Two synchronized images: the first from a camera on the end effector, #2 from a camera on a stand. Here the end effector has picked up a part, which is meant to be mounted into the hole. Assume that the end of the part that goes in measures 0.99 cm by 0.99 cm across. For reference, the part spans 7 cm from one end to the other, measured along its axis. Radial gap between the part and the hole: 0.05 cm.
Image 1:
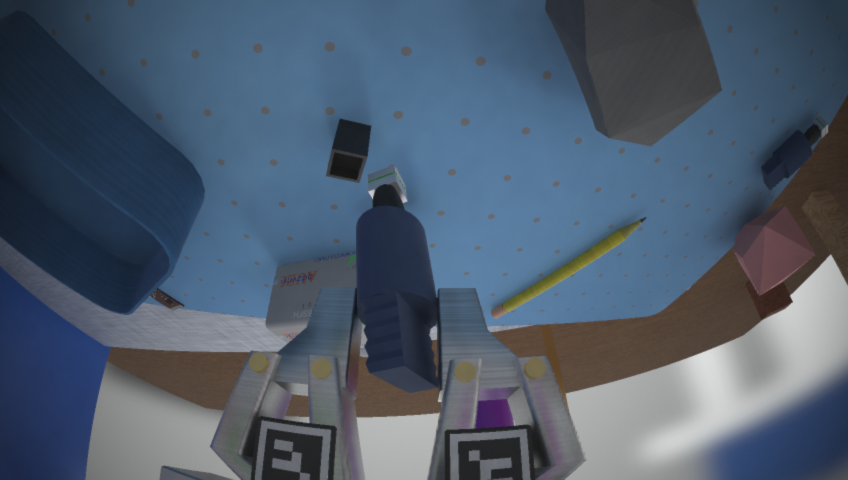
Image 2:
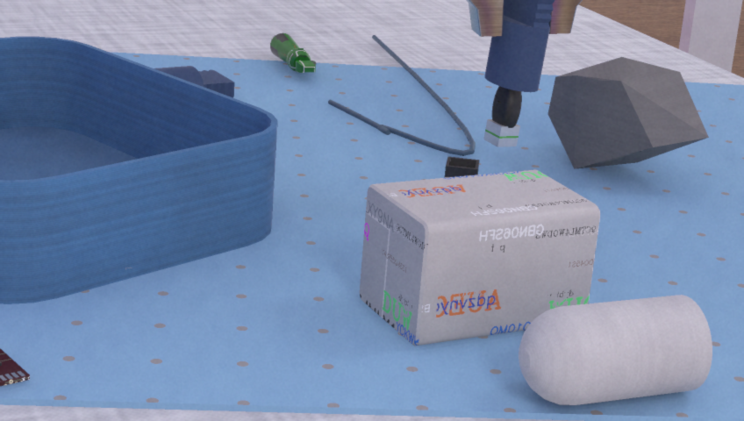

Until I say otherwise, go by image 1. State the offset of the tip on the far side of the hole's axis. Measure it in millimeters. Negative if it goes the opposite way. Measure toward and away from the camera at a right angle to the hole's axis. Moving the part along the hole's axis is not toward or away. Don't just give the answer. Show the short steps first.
Image 1: tip at (386, 179), hole at (345, 166)
Image 2: tip at (499, 143), hole at (462, 162)
Let g be the gap along the axis, d the offset away from image 1's camera, and s the offset to the right in image 1
s ≈ 15.1 mm
In image 1 it looks 1.9 mm out along the axis: 0.63 g + 0.77 d - 0.07 s = 1.9
In image 2 it looks 9.7 mm out along the axis: 0.95 g - 0.3 d + 0.04 s = 9.7
Solving: g = 8.6 mm, d = -3.2 mm
Final answer: -3.2
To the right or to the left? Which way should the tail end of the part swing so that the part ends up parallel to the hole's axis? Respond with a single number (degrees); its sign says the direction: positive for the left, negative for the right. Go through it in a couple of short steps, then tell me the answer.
Tip at (386, 179)
50 mm back along its center line: (398, 307)
If it were straight, that would be at (383, 308)
The difference has a component of 14.8 px to the right
At about 3.89 px/mm, that's 14.8 / 3.89 = 3.8 mm
Its tail end leans asin(3.8 / 50) = 4° that way, so its tip points to the left
Final answer: 4
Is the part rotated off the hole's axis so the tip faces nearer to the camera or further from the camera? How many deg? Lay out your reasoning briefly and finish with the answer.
Tip at (386, 179)
50 mm back along its center line: (398, 307)
If it were straight, that would be at (383, 308)
The difference has a component of 1.6 px nearer to the camera
At about 1.85 px/mm, that's 1.6 / 1.85 = 0.9 mm
Its tail end leans asin(0.9 / 50) = 1° that way, so its tip points further from the camera
Final answer: 1° further
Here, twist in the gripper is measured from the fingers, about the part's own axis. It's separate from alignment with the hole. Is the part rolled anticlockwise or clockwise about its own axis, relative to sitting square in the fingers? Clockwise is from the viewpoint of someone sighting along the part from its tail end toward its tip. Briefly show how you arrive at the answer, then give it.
Across its tip, its midline runs from (374, 183) to (399, 174)
Square in the fingers, that would run from (373, 180) to (400, 177)
So it's rolled about 19° anticlockwise
Final answer: anticlockwise
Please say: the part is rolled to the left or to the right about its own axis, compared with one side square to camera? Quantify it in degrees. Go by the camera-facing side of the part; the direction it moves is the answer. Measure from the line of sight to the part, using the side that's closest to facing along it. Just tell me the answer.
20° left
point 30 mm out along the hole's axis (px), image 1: (335, 227)
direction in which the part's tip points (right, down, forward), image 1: [-0.13, -0.77, 0.62]
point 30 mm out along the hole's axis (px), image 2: (469, 93)
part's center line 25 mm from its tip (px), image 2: (510, 85)
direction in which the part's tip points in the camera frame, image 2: [-0.15, 0.94, 0.32]
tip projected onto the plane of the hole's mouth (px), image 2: (497, 162)
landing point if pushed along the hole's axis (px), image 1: (387, 164)
